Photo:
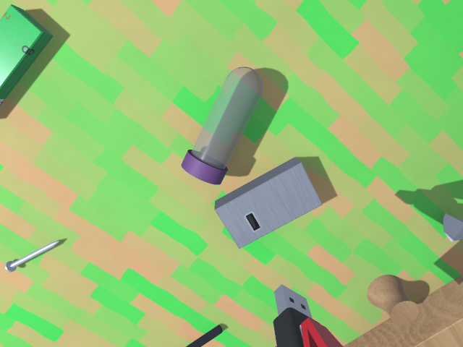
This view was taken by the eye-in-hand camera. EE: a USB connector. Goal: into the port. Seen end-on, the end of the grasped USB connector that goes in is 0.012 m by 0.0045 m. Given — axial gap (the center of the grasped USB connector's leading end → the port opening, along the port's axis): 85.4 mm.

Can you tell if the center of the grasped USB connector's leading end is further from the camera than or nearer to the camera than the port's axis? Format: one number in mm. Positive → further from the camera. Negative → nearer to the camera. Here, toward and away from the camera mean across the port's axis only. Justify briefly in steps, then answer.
Leading end at (290, 294), port at (253, 221)
Gap along the axis ≈ 85.4 mm
Pushed straight in, it lands at (257, 208)
Its miss has a component of 11.3 px nearer to the camera
Scale that way ≈ 1.4 px/mm
Offset = 11.3 / 1.4 = 8.1 mm
Answer: -8.1
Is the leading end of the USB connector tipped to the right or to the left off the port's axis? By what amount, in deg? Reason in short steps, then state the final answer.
Leading end at (290, 294)
10 mm back along its center line: (295, 317)
If it were straight, that would be at (297, 314)
The difference has a component of 2.7 px to the left
At about 2.99 px/mm, that's 2.7 / 2.99 = 0.9 mm
Its tail end leans asin(0.9 / 10) = 5° that way, so its leading end points to the right
Answer: Right, 5 degrees
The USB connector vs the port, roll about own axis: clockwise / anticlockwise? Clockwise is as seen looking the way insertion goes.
Anticlockwise
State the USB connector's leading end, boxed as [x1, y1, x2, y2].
[273, 283, 306, 305]
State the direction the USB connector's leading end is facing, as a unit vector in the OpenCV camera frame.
[0.00, -0.38, 0.93]
